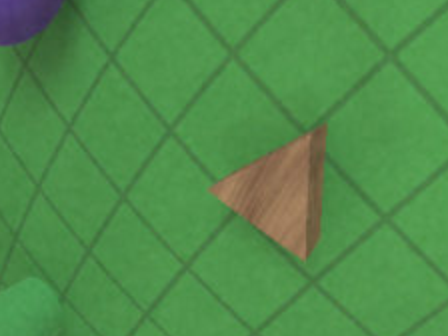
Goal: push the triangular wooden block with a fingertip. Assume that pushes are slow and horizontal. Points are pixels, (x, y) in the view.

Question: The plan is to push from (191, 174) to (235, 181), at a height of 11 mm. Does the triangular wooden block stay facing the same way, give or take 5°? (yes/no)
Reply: yes

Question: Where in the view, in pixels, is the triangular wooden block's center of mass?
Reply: (281, 187)
